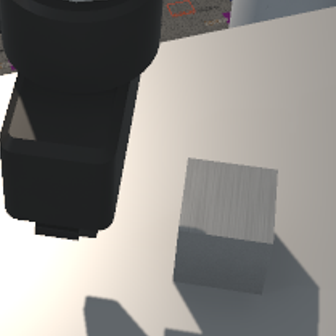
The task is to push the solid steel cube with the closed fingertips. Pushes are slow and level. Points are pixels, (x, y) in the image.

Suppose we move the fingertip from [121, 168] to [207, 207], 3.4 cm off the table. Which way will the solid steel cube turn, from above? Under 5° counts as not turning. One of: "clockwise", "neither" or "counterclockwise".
neither
